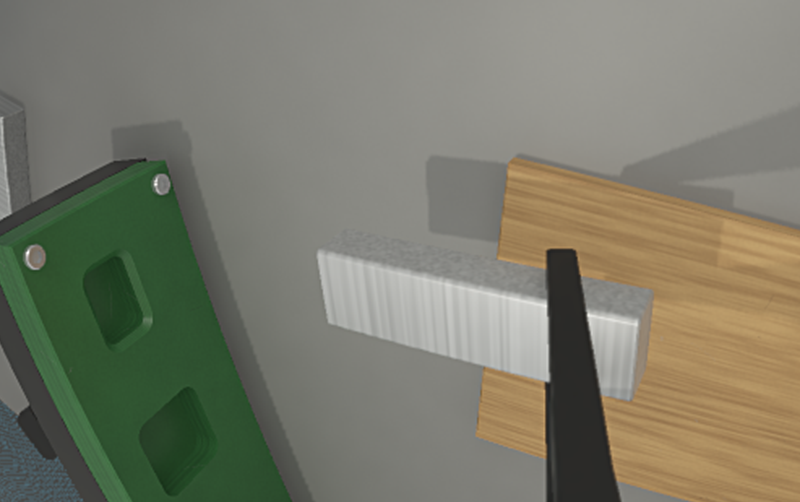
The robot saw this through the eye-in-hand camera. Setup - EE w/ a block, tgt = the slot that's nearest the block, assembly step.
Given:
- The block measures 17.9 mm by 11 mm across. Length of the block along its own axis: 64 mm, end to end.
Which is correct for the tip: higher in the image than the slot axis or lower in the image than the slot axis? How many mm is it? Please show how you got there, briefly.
Tip at [336, 276], slot at [118, 300]
Gap along the axis ≈ 75.5 mm
Pushed straight in, it lands at [115, 265]
Its miss has a component of 35.3 px up in the image
Scale that way ≈ 3.72 px/mm
Offset = 35.3 / 3.72 = 9.5 mm
Answer: higher, 9.5 mm
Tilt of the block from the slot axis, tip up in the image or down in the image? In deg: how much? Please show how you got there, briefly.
Tip at [336, 276]
50 mm back along its center line: [566, 330]
If it were straight, that would be at [570, 283]
The difference has a component of 47.0 px down in the image
At about 5.6 px/mm, that's 47.0 / 5.6 = 8.4 mm
Its tail end leans asin(8.4 / 50) = 10° that way, so its tip points up in the image
Answer: up, 10°
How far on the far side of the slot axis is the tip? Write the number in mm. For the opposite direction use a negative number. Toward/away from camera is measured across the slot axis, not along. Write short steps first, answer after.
Tip at [336, 276], slot at [118, 300]
Gap along the axis ≈ 75.5 mm
Pushed straight in, it lands at [115, 265]
Its miss has a component of 6.0 px closer to the camera
Scale that way ≈ 2.81 px/mm
Offset = 6.0 / 2.81 = 2.1 mm
Answer: -2.1
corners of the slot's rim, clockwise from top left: [85, 277], [124, 252], [150, 322], [114, 349]
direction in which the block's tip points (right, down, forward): [-0.93, -0.16, 0.33]
